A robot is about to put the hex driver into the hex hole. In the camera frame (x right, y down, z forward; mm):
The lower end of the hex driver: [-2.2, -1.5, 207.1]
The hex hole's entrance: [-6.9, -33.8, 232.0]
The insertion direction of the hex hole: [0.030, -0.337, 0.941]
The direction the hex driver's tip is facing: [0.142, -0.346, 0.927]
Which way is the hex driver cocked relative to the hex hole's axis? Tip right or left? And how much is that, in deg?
right, 6°

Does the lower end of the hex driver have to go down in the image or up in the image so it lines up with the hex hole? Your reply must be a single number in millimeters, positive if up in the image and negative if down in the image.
22

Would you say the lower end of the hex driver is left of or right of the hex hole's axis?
right

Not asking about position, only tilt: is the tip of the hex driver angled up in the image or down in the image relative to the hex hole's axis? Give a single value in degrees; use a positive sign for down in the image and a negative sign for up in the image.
-1
